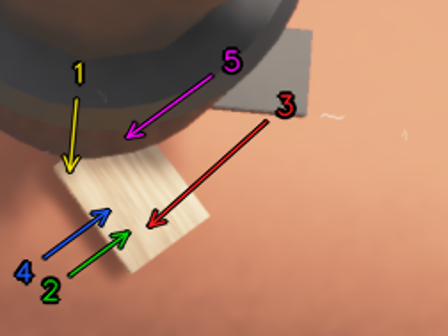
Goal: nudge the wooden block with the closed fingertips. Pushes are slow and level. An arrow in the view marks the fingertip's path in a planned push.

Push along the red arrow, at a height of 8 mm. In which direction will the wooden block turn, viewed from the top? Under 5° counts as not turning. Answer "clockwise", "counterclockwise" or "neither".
clockwise
